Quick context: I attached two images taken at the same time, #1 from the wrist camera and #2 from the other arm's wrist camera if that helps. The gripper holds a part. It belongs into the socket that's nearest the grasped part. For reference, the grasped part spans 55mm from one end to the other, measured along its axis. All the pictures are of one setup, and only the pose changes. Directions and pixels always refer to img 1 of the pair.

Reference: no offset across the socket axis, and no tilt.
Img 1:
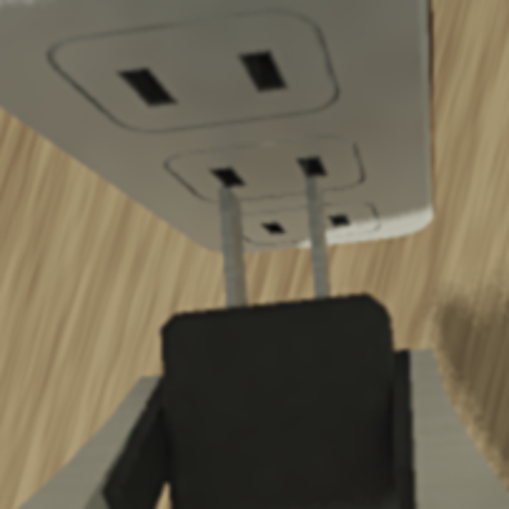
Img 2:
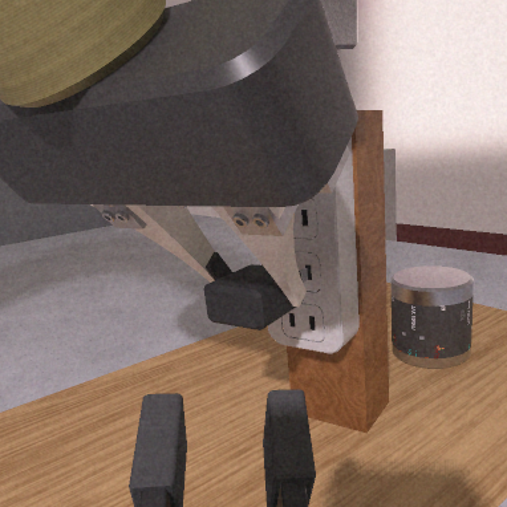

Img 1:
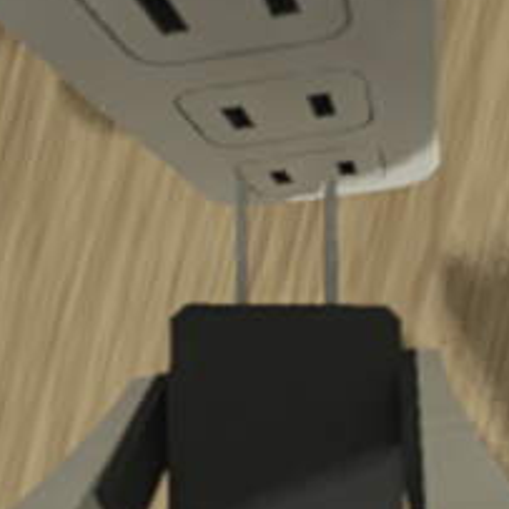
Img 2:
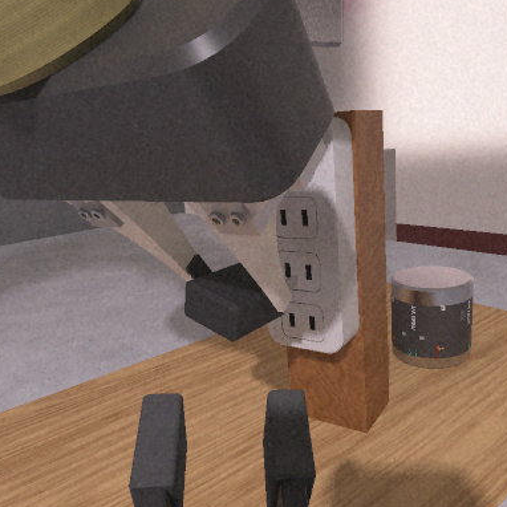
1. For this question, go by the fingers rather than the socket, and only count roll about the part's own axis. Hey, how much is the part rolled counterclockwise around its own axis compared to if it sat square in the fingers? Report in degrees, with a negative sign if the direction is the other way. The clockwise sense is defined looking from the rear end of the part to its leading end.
-14
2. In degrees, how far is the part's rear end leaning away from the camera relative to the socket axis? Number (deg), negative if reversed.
+1
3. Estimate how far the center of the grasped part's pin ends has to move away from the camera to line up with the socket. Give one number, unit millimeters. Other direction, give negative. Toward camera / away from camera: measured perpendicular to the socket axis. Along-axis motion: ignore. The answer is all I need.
+0.5
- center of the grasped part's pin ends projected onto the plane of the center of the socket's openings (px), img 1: (279, 110)

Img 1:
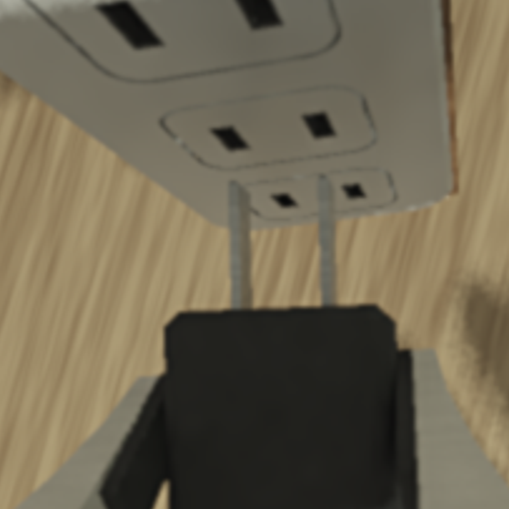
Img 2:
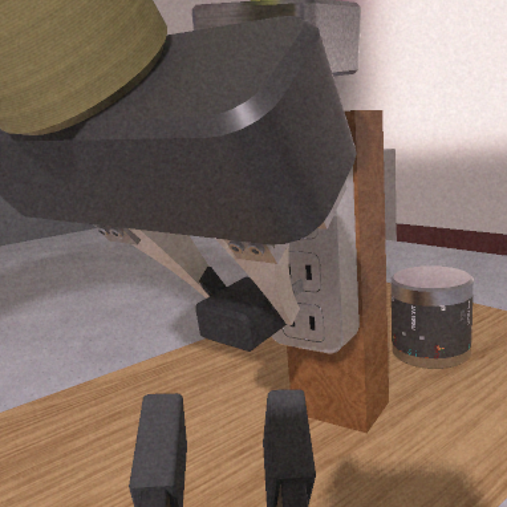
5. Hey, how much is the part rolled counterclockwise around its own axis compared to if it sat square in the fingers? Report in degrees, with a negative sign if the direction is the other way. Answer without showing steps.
0
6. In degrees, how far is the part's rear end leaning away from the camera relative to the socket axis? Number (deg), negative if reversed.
+5
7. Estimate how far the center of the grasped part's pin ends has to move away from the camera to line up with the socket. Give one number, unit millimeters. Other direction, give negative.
-4.5
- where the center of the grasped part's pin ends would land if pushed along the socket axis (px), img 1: (279, 145)

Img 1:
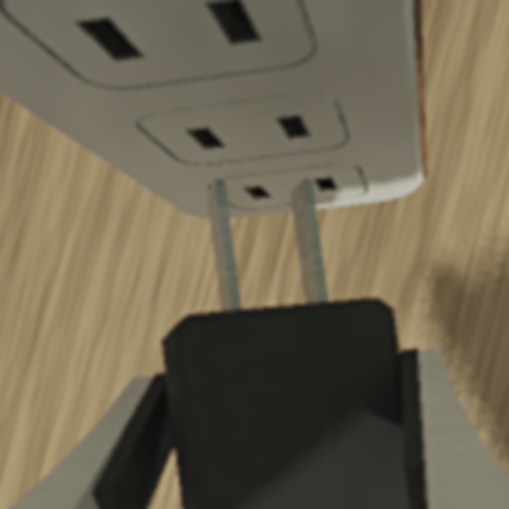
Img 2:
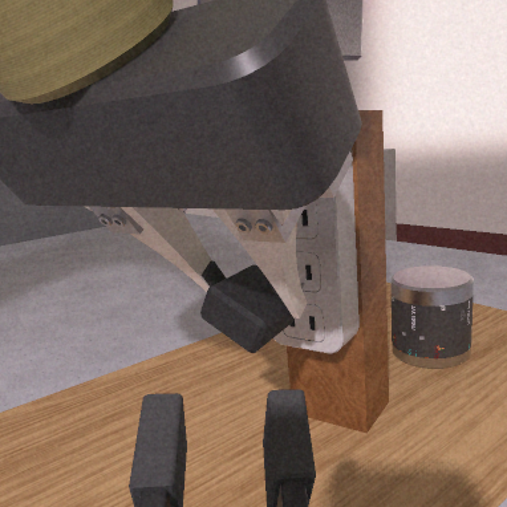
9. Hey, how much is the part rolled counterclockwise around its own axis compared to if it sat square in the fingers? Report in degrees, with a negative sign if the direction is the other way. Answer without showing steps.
-29
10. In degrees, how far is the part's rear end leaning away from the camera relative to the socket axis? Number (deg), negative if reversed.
+1
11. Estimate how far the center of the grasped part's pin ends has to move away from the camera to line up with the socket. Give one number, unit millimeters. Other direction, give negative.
-3.1
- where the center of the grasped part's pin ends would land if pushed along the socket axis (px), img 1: (255, 140)
